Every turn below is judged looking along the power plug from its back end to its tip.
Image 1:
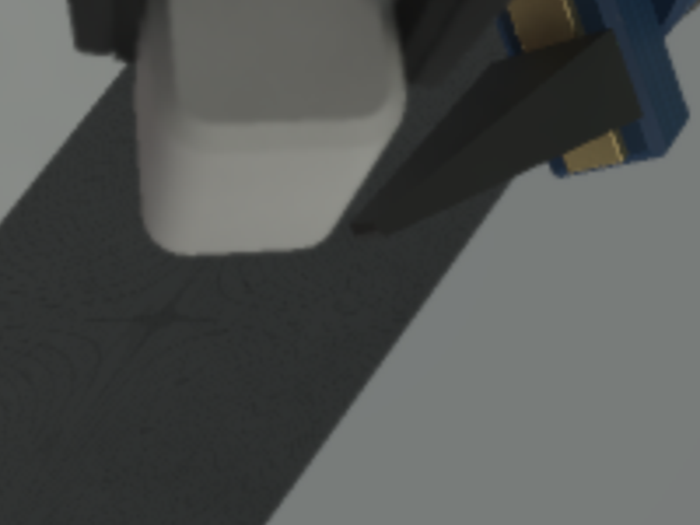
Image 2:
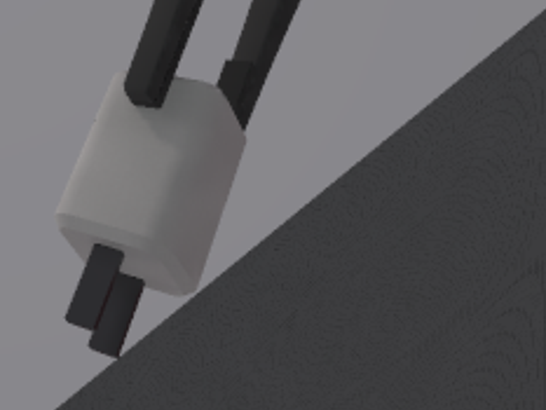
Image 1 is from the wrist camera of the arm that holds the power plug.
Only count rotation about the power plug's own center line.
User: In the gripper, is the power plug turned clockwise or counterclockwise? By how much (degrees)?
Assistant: 8° counterclockwise
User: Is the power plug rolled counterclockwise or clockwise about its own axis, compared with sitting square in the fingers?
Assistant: Counterclockwise
